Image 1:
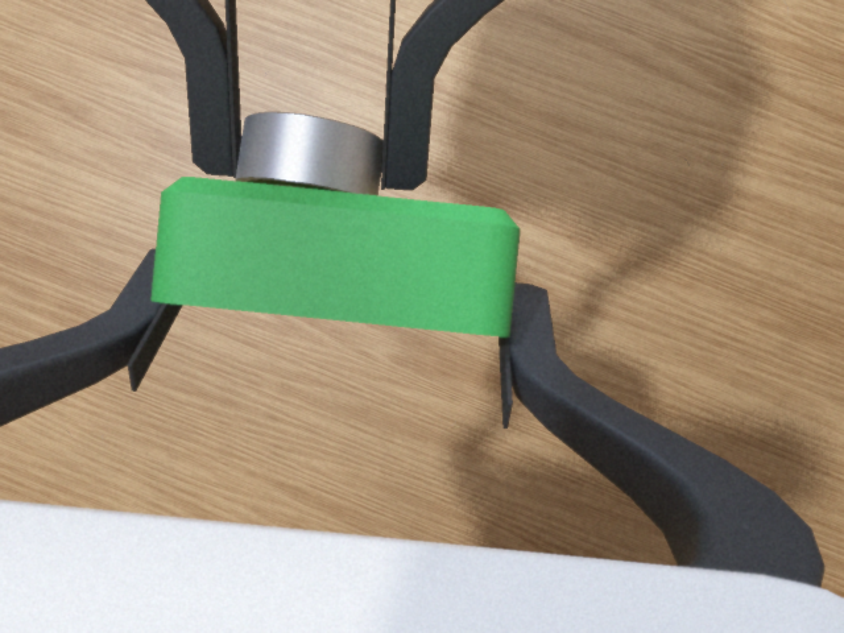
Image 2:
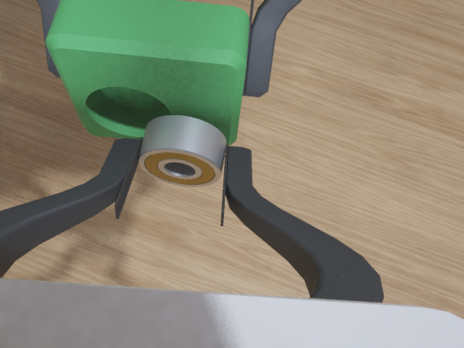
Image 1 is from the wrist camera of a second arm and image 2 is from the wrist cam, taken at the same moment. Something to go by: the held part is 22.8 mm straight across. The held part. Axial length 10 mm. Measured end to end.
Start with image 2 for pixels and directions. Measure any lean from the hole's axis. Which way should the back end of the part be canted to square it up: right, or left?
It should be canted right.

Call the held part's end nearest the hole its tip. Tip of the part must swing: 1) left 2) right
1

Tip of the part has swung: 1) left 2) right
2

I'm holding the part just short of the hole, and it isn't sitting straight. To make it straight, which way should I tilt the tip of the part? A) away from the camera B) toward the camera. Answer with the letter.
A

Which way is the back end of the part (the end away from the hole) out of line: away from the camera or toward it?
Away from the camera

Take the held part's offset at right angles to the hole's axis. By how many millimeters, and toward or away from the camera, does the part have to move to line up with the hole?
2.1 mm toward the camera.

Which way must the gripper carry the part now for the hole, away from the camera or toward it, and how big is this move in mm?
Toward the camera, 2.1 mm.

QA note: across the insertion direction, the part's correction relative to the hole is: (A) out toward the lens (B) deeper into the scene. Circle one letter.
A

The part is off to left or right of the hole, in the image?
Right

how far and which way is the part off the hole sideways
16.2 mm right

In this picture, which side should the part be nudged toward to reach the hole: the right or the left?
It should be nudged toward the left.
